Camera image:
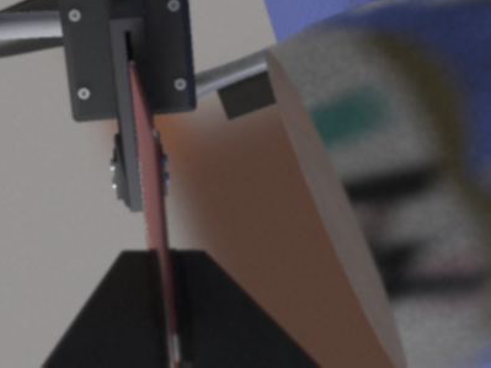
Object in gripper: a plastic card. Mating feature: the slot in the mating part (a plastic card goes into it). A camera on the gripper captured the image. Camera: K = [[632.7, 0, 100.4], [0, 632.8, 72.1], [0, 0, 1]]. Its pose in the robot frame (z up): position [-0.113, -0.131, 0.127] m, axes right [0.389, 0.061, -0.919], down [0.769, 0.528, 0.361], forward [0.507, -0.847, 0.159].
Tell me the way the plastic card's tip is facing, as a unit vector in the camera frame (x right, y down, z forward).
[0.00, -0.15, 0.99]
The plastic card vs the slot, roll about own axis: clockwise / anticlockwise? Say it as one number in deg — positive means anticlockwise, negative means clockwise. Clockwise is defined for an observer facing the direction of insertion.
-1
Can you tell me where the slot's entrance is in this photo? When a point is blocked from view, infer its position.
(136, 120)
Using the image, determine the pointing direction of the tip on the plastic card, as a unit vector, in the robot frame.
[0.38, -0.92, 0.10]
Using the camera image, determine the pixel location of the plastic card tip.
(139, 155)
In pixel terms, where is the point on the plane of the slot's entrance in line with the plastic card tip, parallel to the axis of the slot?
(138, 142)
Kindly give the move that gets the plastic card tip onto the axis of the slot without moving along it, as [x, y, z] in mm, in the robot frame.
[-6.7, -1.2, -2.1]
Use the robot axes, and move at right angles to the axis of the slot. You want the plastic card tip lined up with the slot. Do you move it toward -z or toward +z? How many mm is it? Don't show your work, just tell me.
-z, 2 mm
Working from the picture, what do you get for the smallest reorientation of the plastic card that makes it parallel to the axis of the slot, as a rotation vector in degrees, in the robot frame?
[6, 1, -12]
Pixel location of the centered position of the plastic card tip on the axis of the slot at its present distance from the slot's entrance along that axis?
(137, 132)
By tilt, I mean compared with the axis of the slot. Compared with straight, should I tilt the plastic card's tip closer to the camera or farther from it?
Closer to the camera.
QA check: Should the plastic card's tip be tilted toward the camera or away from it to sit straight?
The tip should be tilted 14° toward the camera.
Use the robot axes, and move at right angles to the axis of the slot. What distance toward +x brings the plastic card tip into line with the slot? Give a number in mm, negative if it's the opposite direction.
-7
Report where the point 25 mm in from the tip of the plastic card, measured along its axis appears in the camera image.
(145, 184)
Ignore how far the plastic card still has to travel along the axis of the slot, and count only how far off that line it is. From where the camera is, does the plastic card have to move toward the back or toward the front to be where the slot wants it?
front
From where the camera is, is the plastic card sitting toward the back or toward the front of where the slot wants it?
back
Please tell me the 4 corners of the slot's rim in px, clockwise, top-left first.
(125, 34), (130, 34), (146, 197), (142, 198)
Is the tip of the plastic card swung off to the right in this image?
No.
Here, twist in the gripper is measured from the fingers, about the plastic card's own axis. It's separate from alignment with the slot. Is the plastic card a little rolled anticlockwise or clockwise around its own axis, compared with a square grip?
anticlockwise
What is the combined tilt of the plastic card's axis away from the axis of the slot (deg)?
14°
